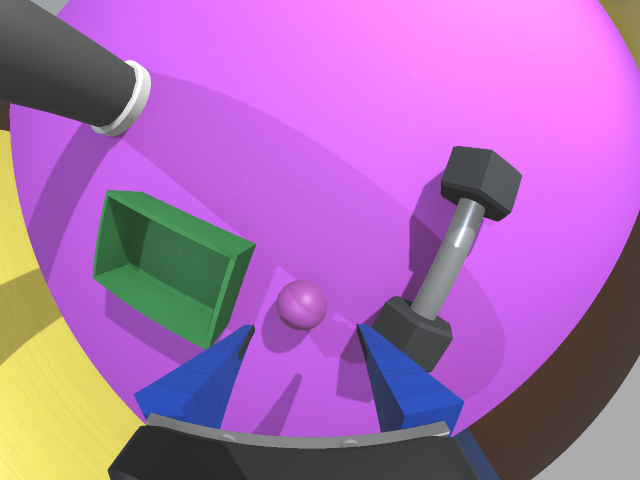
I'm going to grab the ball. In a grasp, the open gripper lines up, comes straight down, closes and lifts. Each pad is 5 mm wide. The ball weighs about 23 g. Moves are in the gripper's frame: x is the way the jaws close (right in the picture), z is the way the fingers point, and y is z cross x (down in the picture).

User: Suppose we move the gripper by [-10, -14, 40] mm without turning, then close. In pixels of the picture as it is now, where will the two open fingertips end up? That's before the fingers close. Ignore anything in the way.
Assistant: [253, 288] and [336, 287]

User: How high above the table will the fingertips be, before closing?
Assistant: 31 mm

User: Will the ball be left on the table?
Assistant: Yes
